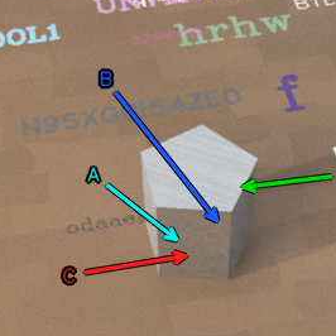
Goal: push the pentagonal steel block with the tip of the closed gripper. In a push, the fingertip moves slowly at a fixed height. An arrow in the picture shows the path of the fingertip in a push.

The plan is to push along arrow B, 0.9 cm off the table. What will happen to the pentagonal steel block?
It slides, and turns clockwise by about 30° (seen from above).
